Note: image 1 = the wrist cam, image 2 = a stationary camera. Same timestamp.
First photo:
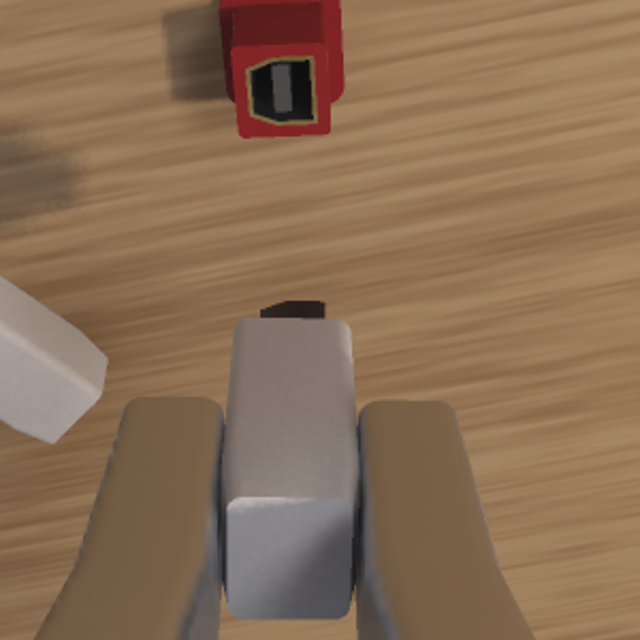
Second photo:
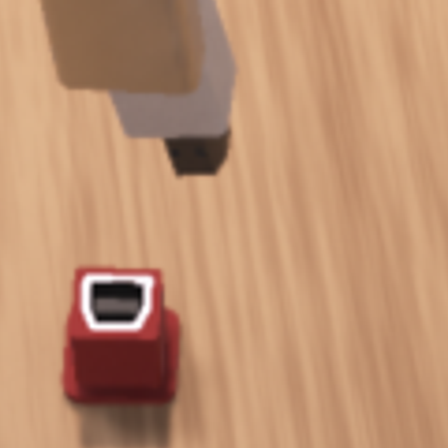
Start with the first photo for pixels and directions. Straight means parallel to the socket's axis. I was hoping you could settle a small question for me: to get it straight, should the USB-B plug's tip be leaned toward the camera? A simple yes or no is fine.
Yes
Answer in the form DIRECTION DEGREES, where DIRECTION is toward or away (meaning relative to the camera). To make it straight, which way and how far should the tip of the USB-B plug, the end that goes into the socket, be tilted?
toward 10
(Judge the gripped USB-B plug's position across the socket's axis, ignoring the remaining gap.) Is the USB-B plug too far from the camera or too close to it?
Too far from the camera, by 13 mm.
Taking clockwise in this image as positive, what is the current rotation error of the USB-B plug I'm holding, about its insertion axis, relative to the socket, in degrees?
+4°
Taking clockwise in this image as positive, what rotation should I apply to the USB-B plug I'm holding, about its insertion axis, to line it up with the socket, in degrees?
-4°
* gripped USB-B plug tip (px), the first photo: (292, 332)
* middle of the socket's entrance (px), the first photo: (281, 91)
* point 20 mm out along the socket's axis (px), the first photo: (279, 165)
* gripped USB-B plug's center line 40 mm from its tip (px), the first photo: (290, 505)
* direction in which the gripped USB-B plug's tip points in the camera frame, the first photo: [-0.06, -0.45, 0.89]
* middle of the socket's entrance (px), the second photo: (116, 302)
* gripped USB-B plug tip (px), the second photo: (199, 155)
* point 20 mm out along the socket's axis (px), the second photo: (108, 223)
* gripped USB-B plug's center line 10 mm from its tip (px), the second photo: (184, 110)
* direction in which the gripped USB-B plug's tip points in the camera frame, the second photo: [0.19, 0.51, 0.84]
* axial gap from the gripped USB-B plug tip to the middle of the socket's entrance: 36 mm
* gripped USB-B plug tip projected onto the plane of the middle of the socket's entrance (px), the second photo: (208, 300)
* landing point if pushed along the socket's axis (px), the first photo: (293, 182)
